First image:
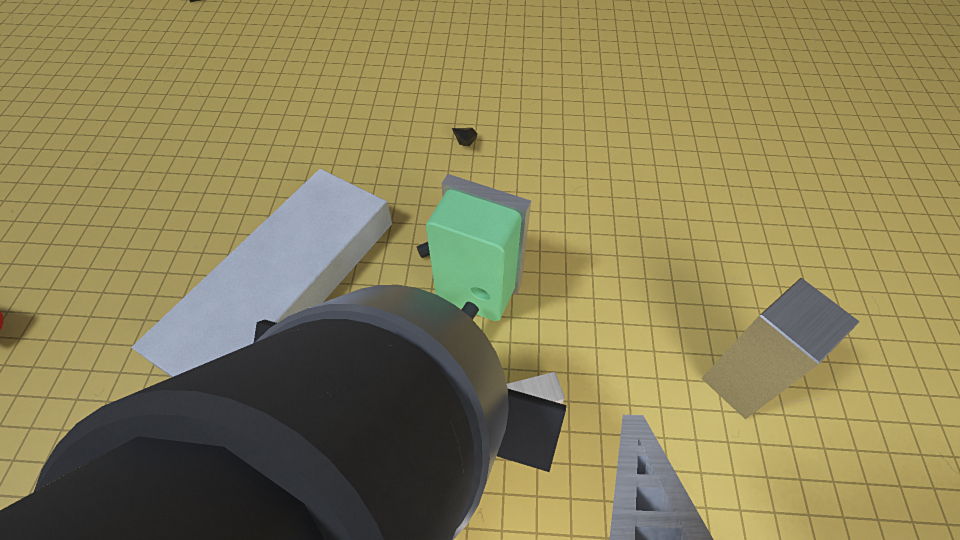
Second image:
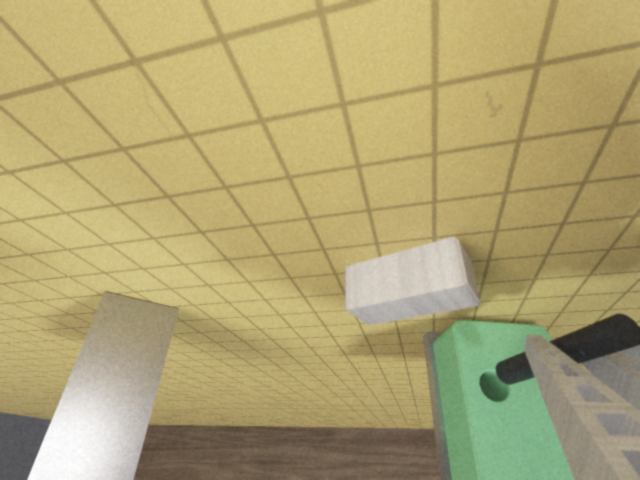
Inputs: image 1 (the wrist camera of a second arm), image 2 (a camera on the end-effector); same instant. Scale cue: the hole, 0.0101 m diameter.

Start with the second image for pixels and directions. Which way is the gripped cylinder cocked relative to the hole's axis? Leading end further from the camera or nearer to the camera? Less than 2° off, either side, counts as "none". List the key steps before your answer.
If it were straight, the gripped cylinder would be seen about 33° from end-on
It's seen about 39° from end-on
Its tail end leans 39 - 33 = 6° further from the camera, so its leading end points nearer to the camera
=> Nearer
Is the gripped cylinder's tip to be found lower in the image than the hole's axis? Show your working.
Leading end at (506, 372), hole at (494, 385)
Gap along the axis ≈ 6.6 mm
Pushed straight in, it lands at (496, 377)
Its miss has a component of 7.0 px toward the top of the picture
Scale that way ≈ 3.35 px/mm
Offset = 7.0 / 3.35 = 2.1 mm
=> No
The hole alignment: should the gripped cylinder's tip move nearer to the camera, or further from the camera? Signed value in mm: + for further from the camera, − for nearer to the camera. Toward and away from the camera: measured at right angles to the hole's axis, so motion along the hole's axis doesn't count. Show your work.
The second image: leading end at (506, 372), hole at (494, 385)
The first image: leading end at (472, 306), hole at (480, 293)
Let g be the gap along the axis, d the offset away from the second image's camera, and s the offset downward in the second image
s ≈ -2.1 mm
In the second image it looks 5.3 mm out along the axis: 0.51 g + 0.86 d + 0.01 s = 5.3
In the first image it looks 7.3 mm out along the axis: 0.88 g + 0.28 d - 0.38 s = 7.3
Solving: g = 6.7 mm, d = 2.2 mm
=> -2.2
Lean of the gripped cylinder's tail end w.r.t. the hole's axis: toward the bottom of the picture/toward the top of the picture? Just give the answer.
Down
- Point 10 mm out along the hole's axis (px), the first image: (472, 310)
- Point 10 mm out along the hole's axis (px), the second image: (509, 379)
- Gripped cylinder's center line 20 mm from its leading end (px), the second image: (549, 357)
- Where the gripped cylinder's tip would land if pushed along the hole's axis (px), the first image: (477, 295)
